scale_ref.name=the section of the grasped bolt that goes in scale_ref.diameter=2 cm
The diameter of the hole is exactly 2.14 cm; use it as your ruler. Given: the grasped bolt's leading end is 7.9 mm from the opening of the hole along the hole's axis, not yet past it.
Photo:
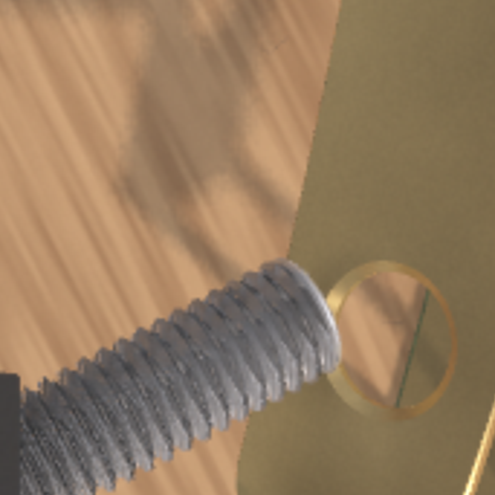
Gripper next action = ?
Tilt the grasped bolt's back end 16° toward the top of the picture and 35° to the near side, pivoting on its leading end. Move the grasped bolt 6.6 mm toward the bottom of the picture and 8.2 mm to the near side. Then push it straight in.
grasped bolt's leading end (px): [307, 312]
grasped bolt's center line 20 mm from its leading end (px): [196, 372]
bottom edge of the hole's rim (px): [397, 410]
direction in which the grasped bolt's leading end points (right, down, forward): [0.89, -0.45, 0.11]
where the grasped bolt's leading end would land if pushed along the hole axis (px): [334, 308]
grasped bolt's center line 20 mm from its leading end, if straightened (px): [229, 325]
